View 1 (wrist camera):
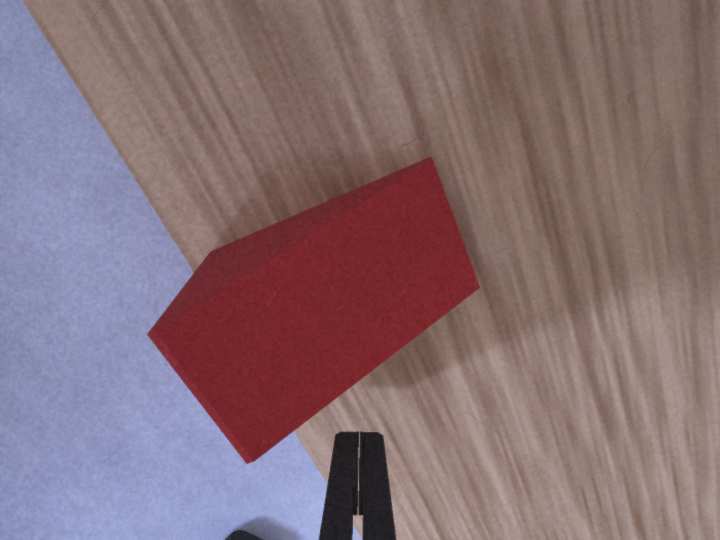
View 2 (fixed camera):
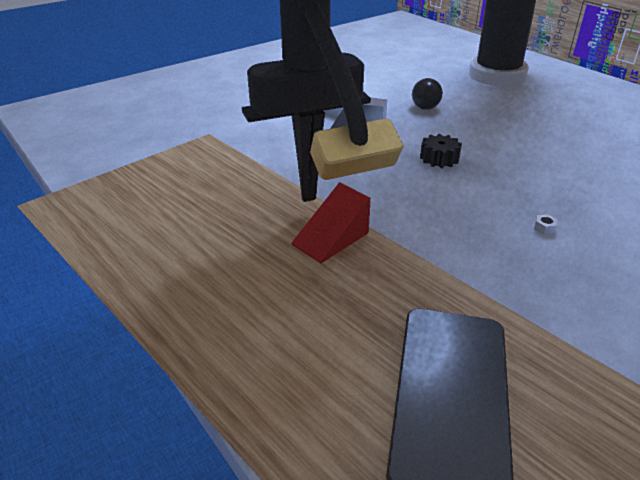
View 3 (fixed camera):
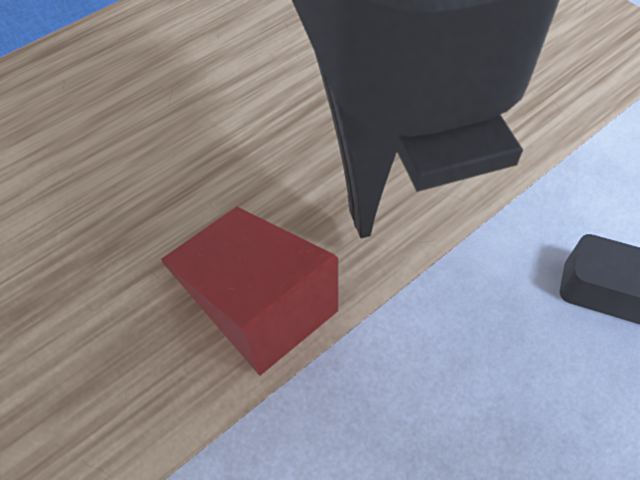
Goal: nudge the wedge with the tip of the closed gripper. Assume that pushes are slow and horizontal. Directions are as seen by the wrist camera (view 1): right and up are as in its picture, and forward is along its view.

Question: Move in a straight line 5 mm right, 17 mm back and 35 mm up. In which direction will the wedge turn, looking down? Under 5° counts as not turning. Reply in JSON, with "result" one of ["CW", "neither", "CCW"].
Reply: {"result": "CCW"}

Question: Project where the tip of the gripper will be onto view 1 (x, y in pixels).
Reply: (376, 331)

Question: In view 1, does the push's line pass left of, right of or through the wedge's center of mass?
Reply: Right of it

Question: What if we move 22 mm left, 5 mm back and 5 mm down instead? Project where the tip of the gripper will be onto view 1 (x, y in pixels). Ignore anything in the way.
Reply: (283, 460)

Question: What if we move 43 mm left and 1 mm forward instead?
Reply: (221, 434)
